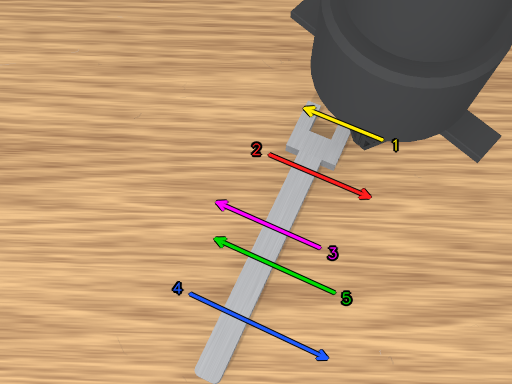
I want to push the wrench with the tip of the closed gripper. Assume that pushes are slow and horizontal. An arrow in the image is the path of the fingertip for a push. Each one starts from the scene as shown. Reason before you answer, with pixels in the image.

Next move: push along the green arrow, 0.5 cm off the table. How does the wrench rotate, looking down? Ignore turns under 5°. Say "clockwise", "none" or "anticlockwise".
Center of mass: [279, 223]
Path: [334, 292] to [216, 239]
Looking along the push, its line passes 2.6 cm left of the center of mass.
Pushing on the left turns it clockwise.
Answer: clockwise

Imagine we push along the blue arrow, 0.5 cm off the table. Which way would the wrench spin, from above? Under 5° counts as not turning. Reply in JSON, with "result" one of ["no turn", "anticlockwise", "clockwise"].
Center of mass: [279, 223]
Path: [190, 294] to [326, 358]
Looking along the push, its line passes 6.2 cm right of the center of mass.
Pushing on the right turns it counterclockwise.
Answer: {"result": "anticlockwise"}

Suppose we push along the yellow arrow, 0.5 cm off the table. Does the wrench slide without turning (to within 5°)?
Center of mass: [279, 223]
Path: [382, 139] to [305, 108]
Looking along the push, its line passes 8.0 cm right of the center of mass.
Pushing on the right turns it counterclockwise.
Answer: No
